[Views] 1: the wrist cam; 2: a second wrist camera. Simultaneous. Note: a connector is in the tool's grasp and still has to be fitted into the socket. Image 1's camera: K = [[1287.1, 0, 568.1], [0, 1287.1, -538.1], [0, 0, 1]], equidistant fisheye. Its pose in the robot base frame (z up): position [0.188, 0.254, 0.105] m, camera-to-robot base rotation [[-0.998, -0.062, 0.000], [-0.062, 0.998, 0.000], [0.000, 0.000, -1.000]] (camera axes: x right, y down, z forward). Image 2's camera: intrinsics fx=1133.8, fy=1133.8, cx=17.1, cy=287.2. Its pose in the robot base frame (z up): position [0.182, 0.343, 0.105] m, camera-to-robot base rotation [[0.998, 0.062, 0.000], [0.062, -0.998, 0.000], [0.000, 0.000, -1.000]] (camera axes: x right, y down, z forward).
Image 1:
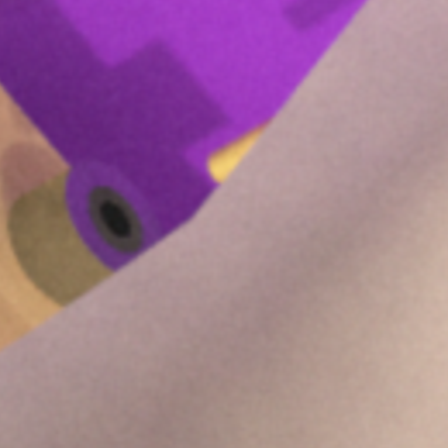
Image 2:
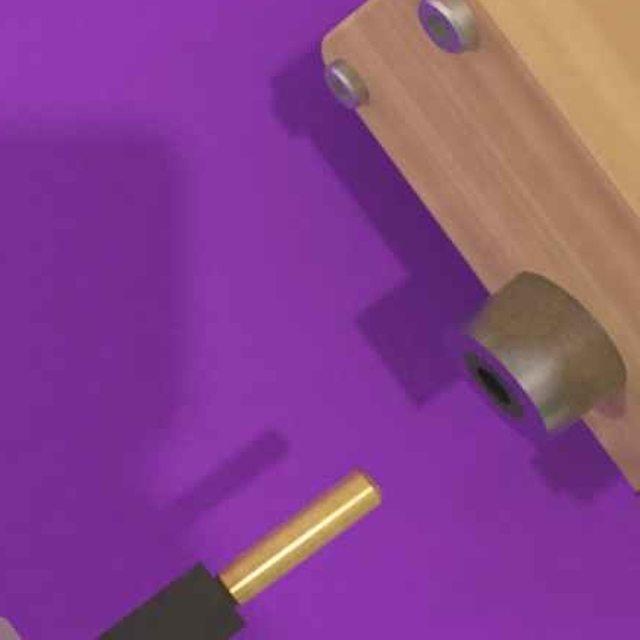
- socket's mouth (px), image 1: (115, 219)
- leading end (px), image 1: (217, 172)
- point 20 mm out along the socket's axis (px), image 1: (253, 141)
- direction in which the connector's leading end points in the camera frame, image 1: [-0.81, 0.59, 0.00]
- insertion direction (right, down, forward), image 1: [-0.81, 0.59, 0.00]
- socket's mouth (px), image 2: (493, 385)
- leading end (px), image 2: (372, 483)
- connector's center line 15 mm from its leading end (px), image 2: (248, 574)
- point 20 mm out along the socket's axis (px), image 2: (331, 504)
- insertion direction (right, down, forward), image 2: [0.81, -0.59, 0.00]
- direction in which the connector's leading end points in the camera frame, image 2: [0.81, -0.59, 0.00]
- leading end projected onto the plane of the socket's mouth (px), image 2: (503, 386)
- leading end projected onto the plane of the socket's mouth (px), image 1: (109, 232)
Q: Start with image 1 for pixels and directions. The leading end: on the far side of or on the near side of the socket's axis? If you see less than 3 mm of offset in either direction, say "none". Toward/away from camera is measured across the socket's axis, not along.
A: none
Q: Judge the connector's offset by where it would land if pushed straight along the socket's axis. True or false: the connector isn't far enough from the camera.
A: True
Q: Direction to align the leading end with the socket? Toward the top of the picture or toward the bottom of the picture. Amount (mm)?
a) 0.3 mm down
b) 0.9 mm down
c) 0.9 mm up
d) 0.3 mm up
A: c
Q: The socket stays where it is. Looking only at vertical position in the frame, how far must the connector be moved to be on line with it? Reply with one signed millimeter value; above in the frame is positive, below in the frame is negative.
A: +0.9 mm
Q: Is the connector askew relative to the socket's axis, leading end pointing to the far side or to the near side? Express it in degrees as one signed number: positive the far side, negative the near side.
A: 0
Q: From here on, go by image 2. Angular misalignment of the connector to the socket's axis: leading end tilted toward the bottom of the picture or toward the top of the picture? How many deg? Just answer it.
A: 0 degrees
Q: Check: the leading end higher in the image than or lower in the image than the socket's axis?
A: lower
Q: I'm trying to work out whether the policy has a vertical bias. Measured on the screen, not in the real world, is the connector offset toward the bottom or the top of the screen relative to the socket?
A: Bottom
